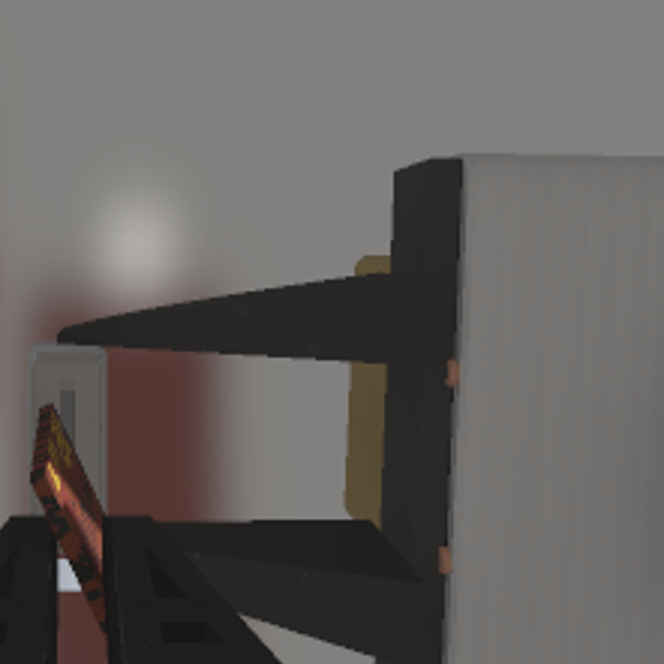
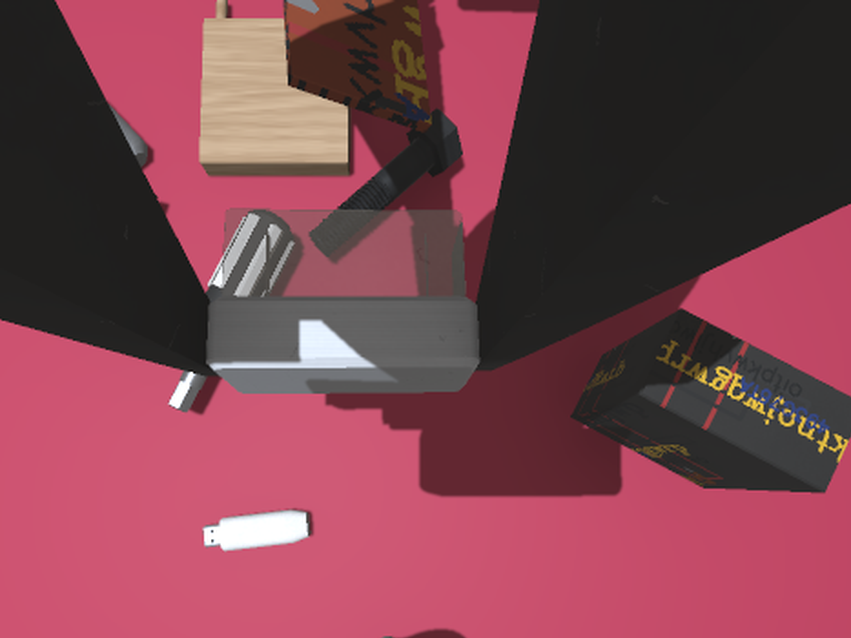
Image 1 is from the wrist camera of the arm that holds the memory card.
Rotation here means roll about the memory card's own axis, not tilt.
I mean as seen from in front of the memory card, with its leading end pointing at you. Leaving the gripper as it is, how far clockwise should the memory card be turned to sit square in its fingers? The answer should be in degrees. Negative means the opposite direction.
-25
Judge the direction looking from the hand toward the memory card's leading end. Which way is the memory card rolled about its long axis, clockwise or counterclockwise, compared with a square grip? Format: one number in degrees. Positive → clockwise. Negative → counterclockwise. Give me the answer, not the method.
-25
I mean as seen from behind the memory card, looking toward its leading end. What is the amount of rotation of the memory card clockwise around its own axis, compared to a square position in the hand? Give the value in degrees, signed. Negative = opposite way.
-25
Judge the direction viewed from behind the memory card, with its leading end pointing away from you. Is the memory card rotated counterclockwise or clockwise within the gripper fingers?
counterclockwise
